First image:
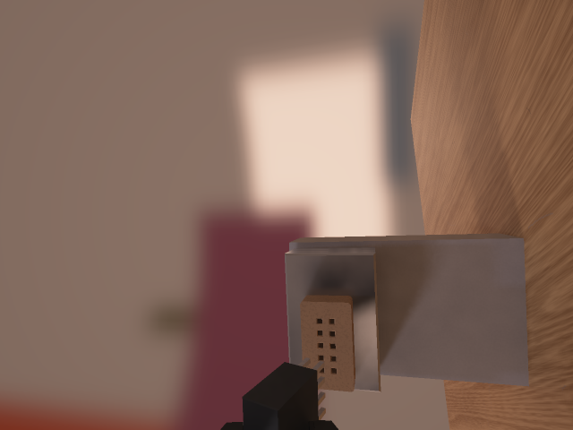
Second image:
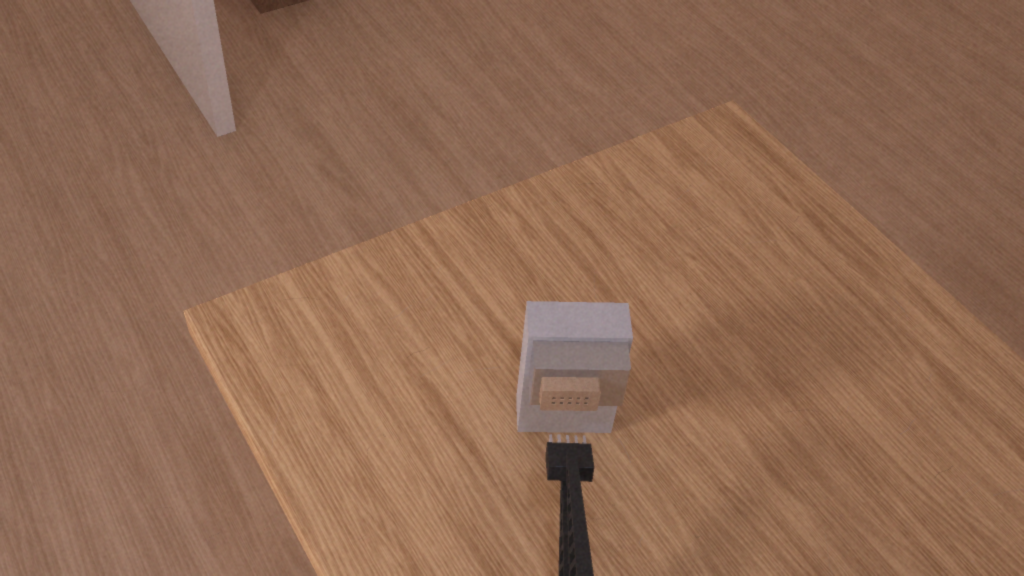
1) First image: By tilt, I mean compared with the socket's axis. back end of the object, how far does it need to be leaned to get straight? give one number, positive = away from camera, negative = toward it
-6°

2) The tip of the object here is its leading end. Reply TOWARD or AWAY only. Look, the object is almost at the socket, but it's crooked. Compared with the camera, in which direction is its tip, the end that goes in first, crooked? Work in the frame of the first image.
TOWARD

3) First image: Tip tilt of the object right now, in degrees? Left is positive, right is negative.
-16°

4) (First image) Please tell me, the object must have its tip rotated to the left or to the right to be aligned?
To the left.

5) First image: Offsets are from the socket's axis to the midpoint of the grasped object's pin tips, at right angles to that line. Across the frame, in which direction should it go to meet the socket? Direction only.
left

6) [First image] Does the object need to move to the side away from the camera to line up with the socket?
No

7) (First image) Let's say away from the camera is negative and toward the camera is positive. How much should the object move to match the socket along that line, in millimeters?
+3.7 mm

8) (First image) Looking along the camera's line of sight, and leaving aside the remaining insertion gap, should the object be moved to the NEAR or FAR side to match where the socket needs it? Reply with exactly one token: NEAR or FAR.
NEAR
